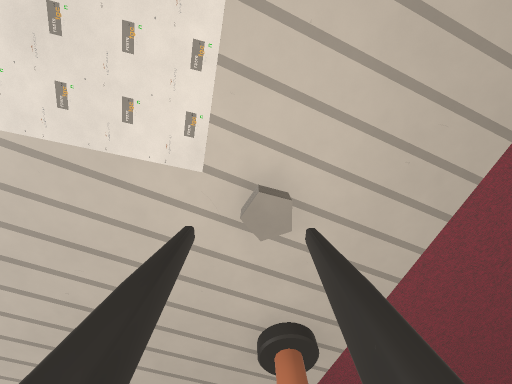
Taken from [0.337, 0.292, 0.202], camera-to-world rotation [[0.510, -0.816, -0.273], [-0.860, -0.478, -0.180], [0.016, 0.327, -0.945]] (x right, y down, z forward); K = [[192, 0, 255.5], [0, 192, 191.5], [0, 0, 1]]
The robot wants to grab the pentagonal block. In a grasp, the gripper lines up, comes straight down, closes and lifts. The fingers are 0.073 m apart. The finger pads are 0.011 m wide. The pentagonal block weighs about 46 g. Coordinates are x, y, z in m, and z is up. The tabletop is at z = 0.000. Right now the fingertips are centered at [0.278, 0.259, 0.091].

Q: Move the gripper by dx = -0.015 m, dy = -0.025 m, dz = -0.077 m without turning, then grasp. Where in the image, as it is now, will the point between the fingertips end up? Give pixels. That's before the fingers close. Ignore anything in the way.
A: [263, 216]

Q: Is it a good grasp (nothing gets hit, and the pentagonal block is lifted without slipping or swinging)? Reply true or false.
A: true
